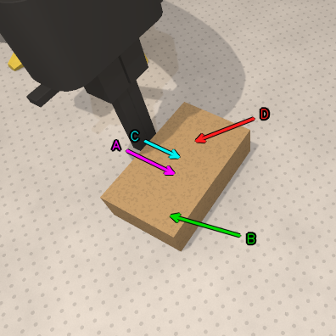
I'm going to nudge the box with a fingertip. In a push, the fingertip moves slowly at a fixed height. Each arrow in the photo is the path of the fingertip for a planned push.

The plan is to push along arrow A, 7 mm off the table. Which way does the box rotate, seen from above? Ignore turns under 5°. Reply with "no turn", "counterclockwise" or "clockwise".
no turn
